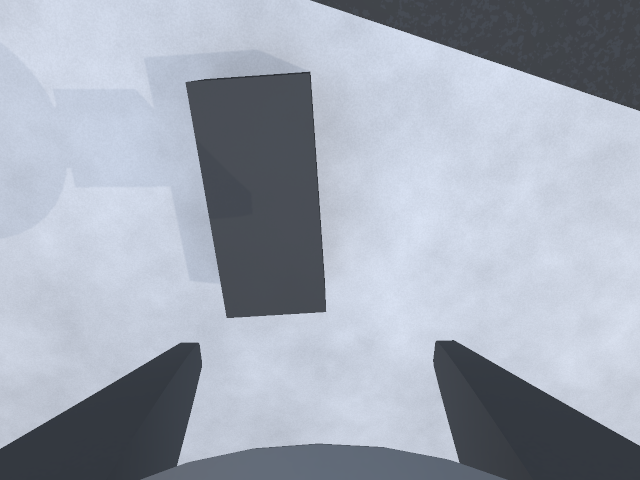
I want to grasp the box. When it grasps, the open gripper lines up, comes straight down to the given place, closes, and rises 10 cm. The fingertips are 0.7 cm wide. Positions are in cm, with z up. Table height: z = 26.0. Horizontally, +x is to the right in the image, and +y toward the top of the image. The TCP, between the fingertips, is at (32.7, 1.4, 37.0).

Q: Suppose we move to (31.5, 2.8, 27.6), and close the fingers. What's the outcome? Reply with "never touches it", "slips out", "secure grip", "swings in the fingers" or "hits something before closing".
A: hits something before closing

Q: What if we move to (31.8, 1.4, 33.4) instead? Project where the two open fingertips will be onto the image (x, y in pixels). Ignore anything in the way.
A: (200, 287) and (380, 285)

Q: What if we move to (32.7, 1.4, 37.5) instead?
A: (195, 367) and (439, 364)
